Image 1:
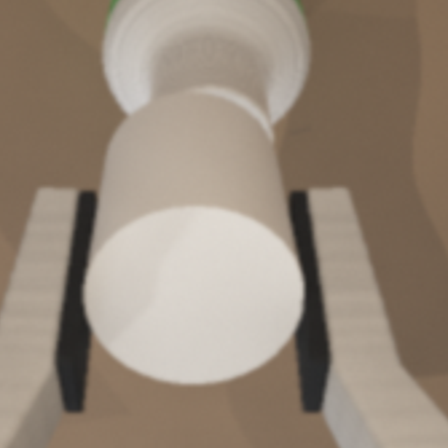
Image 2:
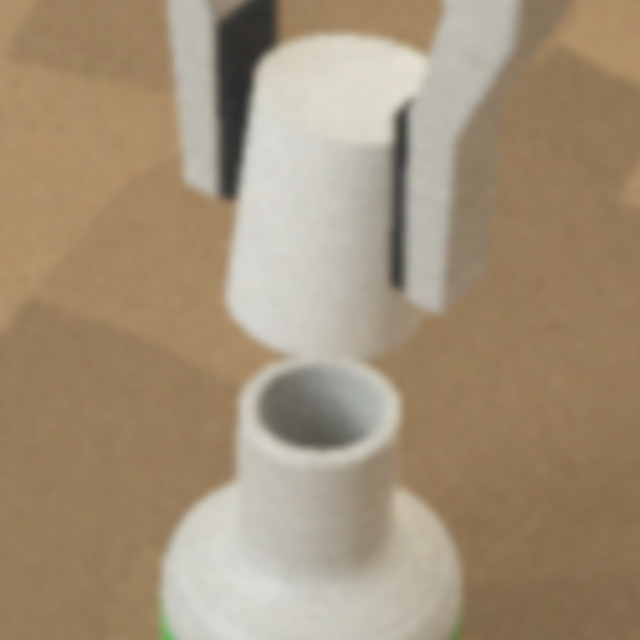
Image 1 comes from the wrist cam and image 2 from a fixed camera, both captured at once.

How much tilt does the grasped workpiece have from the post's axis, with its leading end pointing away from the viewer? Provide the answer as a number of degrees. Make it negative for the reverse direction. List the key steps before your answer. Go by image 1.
Leading end at (191, 170)
30 mm back along its center line: (194, 294)
If it were straight, that would be at (191, 322)
The difference has a component of 25.6 px toward the viewer
At about 6.3 px/mm, that's 25.6 / 6.3 = 4.1 mm
Its back end leans asin(4.1 / 30) = 8° that way, so its leading end points away from the viewer
Answer: 8

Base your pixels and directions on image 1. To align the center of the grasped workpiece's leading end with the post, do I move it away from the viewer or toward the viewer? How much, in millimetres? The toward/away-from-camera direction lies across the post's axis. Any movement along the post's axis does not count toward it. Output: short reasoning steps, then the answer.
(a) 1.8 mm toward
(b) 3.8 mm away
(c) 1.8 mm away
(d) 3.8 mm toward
Image 1: leading end at (191, 170), post at (209, 144)
Image 2: leading end at (324, 304), post at (320, 406)
Let g be the gap along the axis, d the offset away from image 1's camera, and s the offset to the right in image 1
s ≈ -2.8 mm
In image 1 it looks 3.6 mm out along the axis: 0.55 g + 0.83 d + 0.02 s = 3.6
In image 2 it looks 12.4 mm out along the axis: 0.75 g - 0.54 d - 0.39 s = 12.4
Solving: g = 12.4 mm, d = -3.8 mm
Answer: b

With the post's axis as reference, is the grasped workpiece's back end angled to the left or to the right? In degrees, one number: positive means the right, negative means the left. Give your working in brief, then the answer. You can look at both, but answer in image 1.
Leading end at (191, 170)
30 mm back along its center line: (194, 294)
If it were straight, that would be at (191, 322)
The difference has a component of 3.0 px to the right
At about 8.86 px/mm, that's 3.0 / 8.86 = 0.3 mm
Its back end leans asin(0.3 / 30) = 1° that way, so its leading end points to the left
Answer: 1
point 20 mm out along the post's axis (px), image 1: (212, 225)
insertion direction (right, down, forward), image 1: [0.00, -0.55, 0.84]
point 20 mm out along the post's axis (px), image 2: (326, 282)
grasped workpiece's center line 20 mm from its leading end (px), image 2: (345, 168)
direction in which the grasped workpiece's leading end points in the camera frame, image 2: [-0.15, 0.89, 0.43]
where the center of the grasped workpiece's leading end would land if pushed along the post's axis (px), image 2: (321, 381)
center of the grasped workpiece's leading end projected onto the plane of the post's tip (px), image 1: (191, 123)
